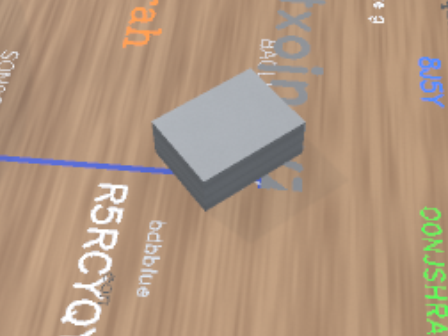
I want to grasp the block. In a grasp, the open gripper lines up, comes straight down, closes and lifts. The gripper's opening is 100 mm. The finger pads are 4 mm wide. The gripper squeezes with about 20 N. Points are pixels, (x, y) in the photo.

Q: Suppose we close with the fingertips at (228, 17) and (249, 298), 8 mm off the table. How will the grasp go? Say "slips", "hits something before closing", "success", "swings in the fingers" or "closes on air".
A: success
